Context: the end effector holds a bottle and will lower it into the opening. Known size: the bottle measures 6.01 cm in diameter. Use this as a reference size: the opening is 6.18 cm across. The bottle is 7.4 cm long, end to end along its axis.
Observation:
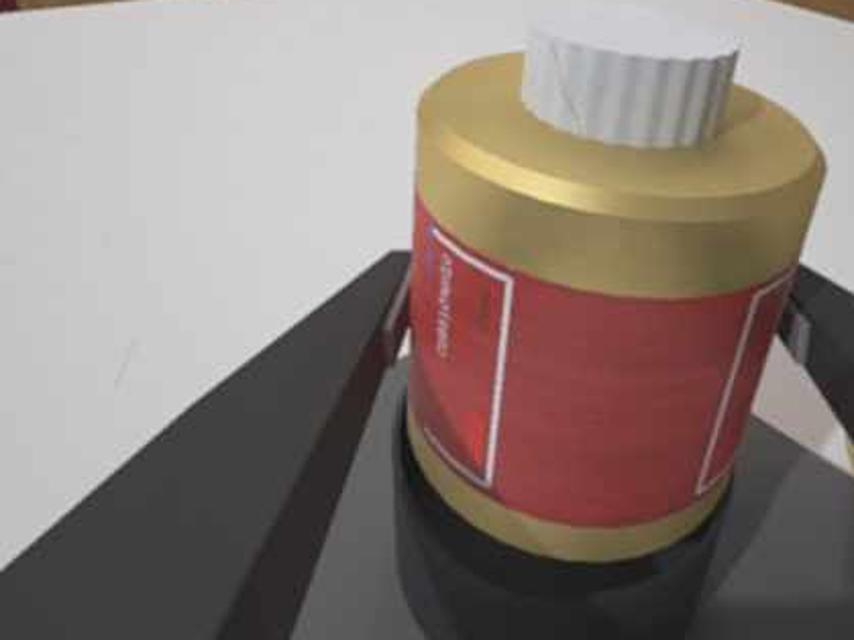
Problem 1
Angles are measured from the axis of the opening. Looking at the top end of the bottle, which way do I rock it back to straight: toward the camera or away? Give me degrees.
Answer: Toward the camera, 3°

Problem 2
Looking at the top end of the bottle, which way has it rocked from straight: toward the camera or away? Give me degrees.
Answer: Away from the camera, 3°

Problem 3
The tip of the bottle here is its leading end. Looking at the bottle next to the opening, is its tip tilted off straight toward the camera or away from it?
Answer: Its tip is tilted off toward the camera.

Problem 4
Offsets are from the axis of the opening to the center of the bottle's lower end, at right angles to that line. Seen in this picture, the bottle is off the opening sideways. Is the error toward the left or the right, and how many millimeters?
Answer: Toward the right, 0.8 mm

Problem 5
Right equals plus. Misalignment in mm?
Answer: 0.8 mm

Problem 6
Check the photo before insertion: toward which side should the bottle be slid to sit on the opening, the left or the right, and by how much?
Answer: The left, 0.8 mm
